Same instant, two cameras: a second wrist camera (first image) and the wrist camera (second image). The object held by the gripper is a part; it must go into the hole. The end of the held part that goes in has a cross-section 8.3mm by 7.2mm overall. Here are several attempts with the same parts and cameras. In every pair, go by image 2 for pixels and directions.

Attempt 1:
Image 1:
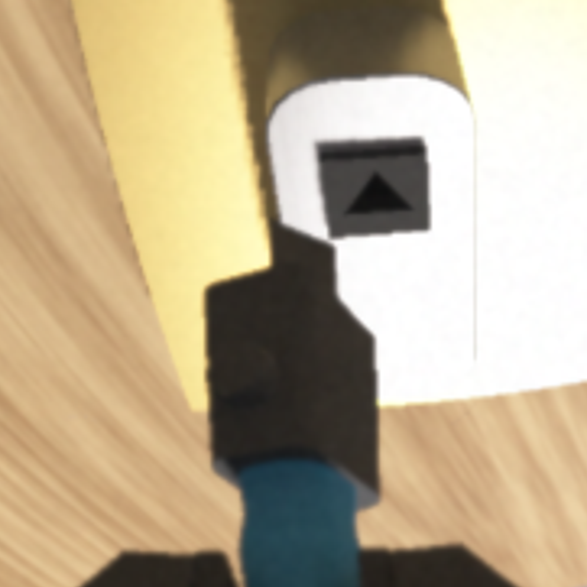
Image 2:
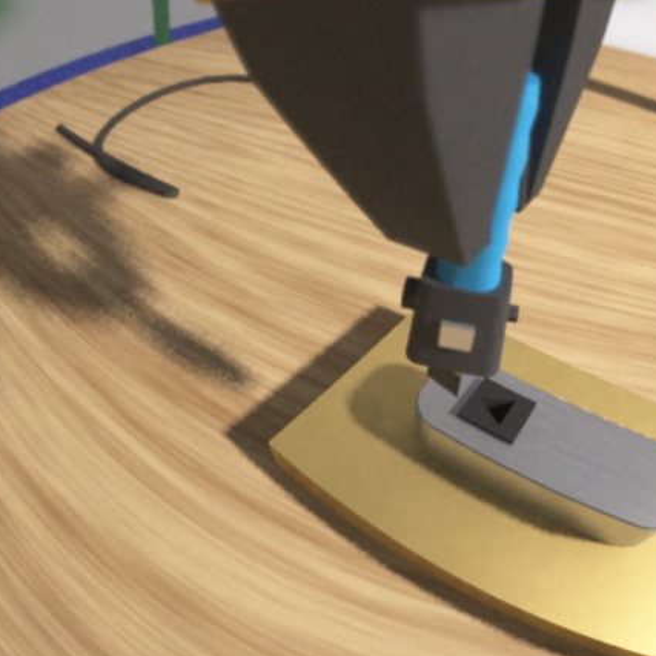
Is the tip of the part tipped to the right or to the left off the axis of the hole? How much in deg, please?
0.3 deg left

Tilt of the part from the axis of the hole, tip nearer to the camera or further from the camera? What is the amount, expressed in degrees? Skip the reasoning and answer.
0.0 deg

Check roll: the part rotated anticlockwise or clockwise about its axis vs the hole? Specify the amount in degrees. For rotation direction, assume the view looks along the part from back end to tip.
22.7 deg anticlockwise
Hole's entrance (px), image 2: x=498, y=408
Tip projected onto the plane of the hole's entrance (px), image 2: x=442, y=416

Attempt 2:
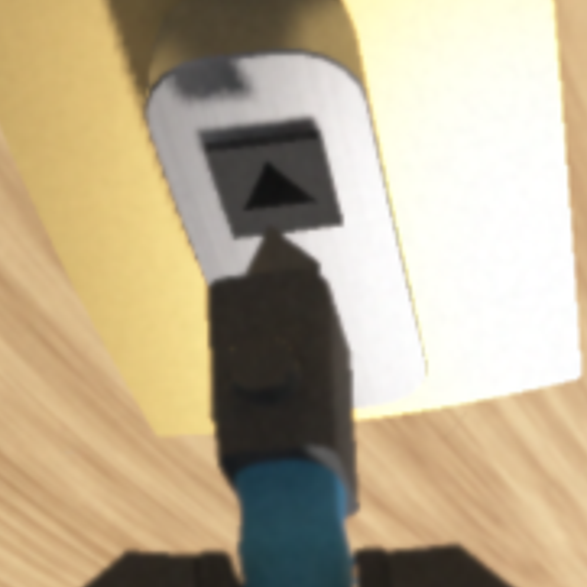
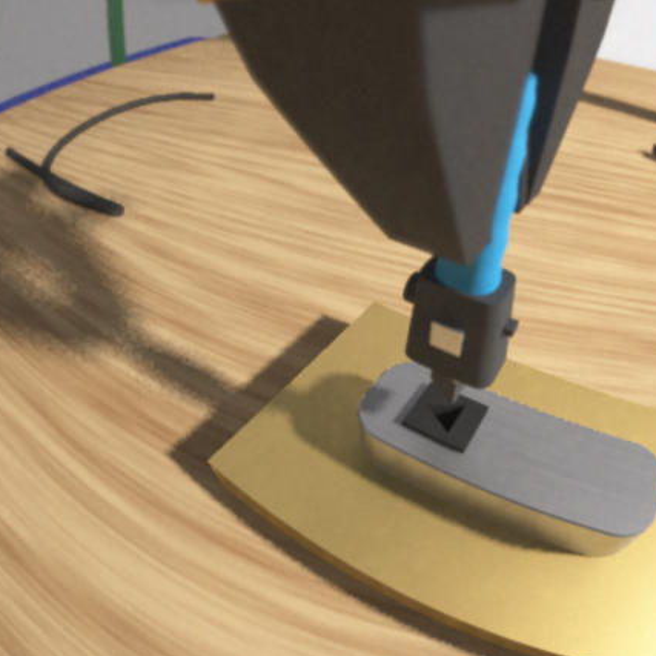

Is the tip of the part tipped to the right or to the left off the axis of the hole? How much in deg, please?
0.0 deg

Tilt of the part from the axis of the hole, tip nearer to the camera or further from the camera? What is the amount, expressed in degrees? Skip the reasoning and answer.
0.3 deg further

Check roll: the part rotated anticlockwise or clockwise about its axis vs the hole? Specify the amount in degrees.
0.0 deg
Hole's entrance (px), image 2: x=446, y=414
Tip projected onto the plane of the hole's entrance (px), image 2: x=446, y=414

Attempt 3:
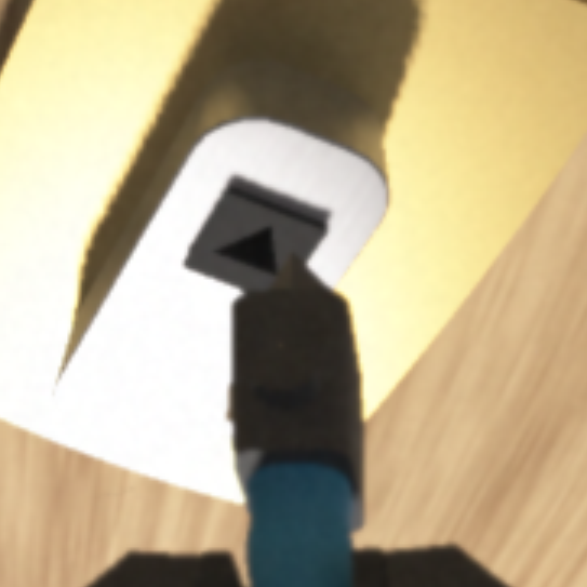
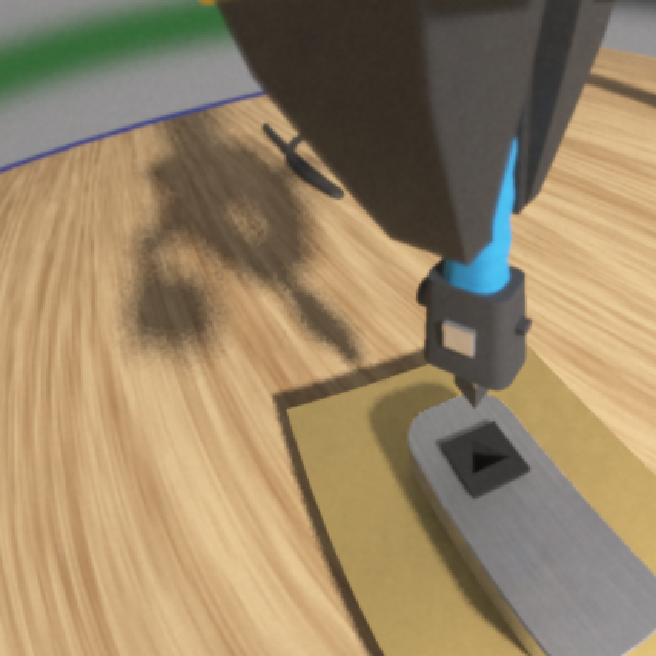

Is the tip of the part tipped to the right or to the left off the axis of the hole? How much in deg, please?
0.0 deg

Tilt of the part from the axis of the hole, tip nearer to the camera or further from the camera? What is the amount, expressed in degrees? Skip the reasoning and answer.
0.0 deg

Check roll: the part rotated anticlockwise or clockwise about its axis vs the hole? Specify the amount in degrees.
32.2 deg anticlockwise
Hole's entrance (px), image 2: x=484, y=456
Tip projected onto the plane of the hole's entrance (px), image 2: x=473, y=425

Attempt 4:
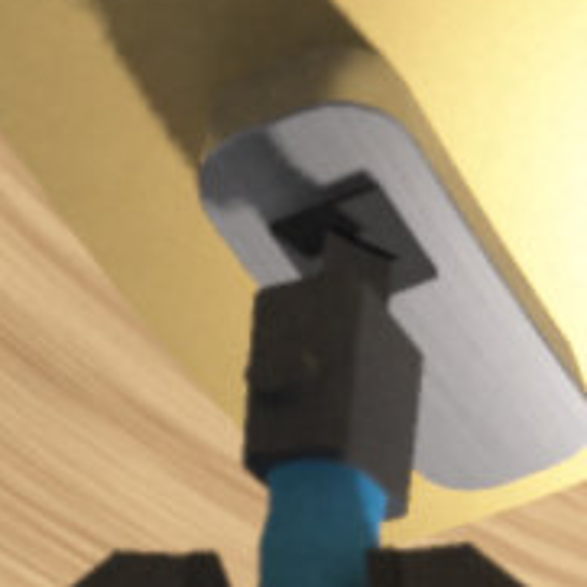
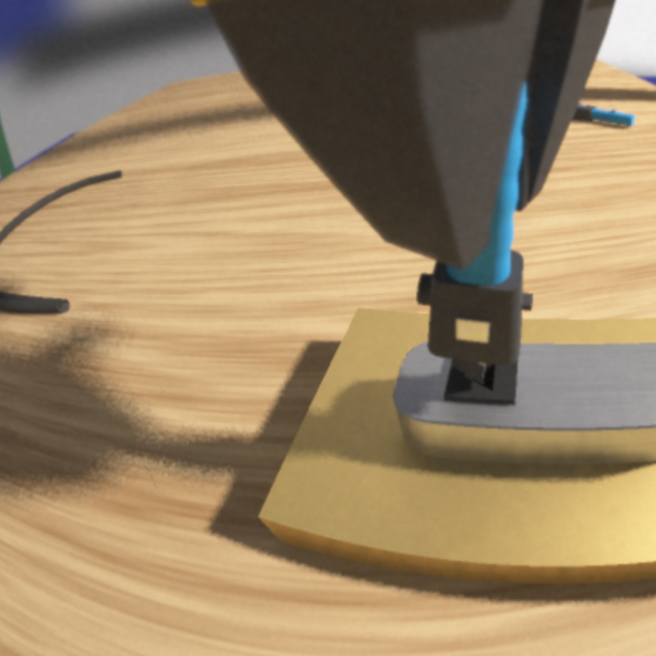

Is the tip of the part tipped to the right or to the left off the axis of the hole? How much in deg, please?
3.3 deg left

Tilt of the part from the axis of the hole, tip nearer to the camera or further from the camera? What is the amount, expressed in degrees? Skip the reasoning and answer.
8.6 deg further

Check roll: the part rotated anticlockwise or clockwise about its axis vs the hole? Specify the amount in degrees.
1.1 deg clockwise
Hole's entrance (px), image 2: x=482, y=374
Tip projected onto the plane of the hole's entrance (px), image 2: x=474, y=374

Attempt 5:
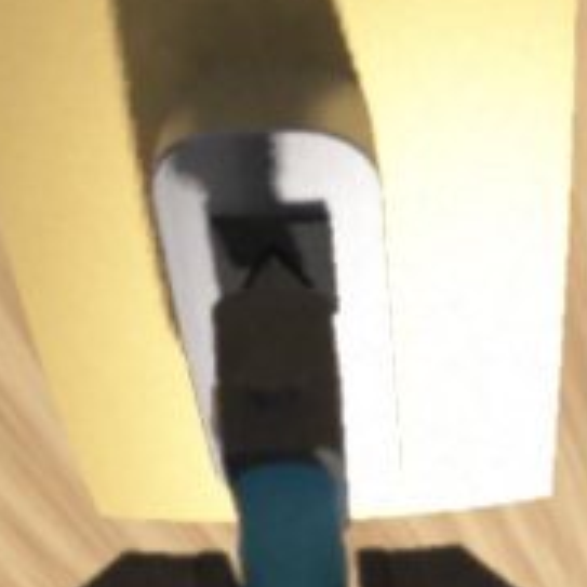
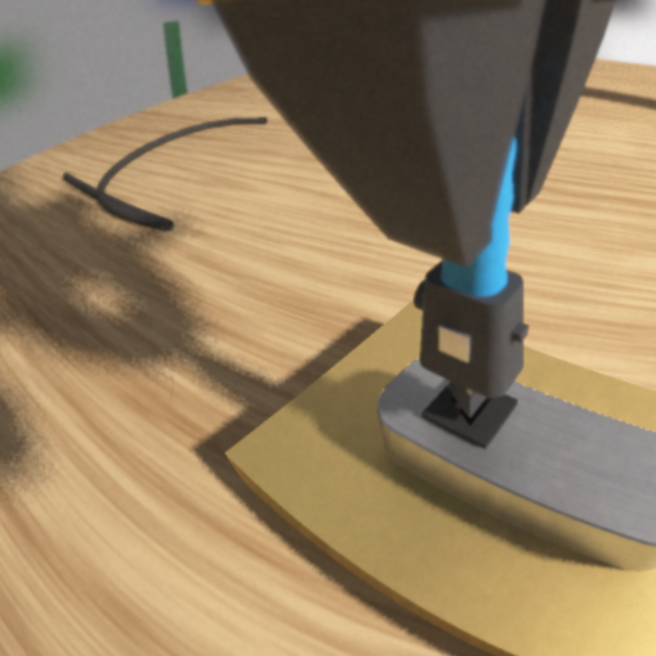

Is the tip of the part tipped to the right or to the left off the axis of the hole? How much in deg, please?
0.4 deg left

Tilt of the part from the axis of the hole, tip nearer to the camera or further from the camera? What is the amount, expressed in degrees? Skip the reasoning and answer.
1.3 deg nearer

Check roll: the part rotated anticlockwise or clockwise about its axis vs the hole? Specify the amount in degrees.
0.6 deg anticlockwise
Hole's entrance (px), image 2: x=470, y=406
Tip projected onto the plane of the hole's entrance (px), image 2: x=469, y=406

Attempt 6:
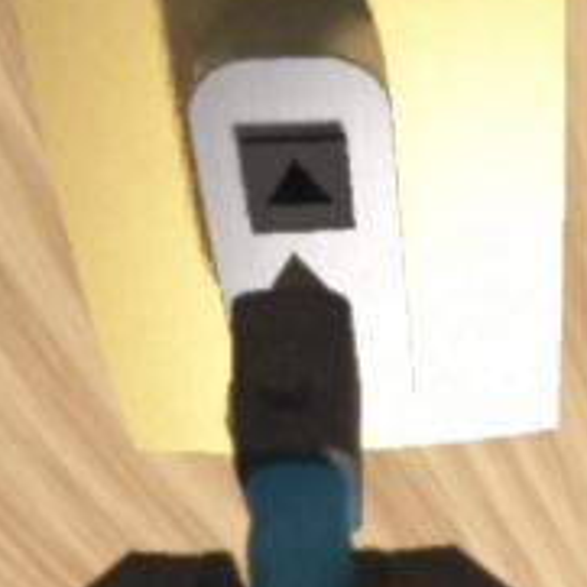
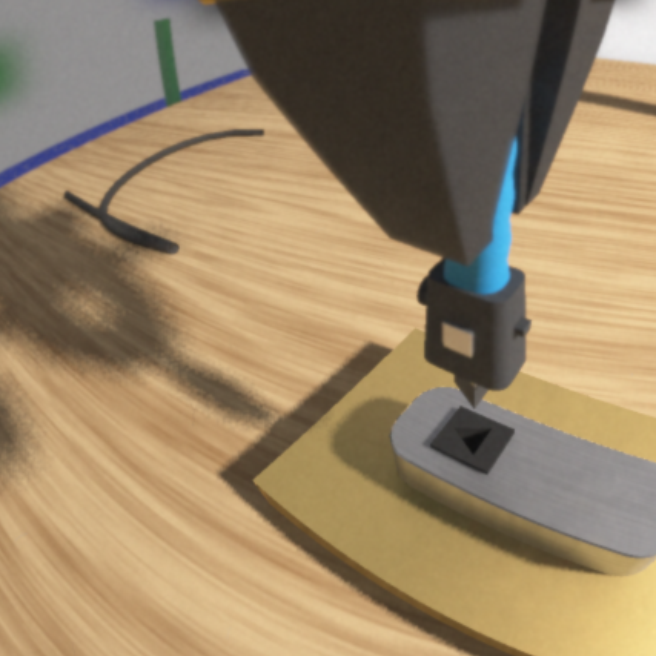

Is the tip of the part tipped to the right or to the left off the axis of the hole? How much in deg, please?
0.0 deg

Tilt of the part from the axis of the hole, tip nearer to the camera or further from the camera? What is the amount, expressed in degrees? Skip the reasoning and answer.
0.0 deg

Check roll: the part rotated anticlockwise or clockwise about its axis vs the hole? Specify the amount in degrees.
0.0 deg
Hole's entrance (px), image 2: x=473, y=437
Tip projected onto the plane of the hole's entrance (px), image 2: x=473, y=437
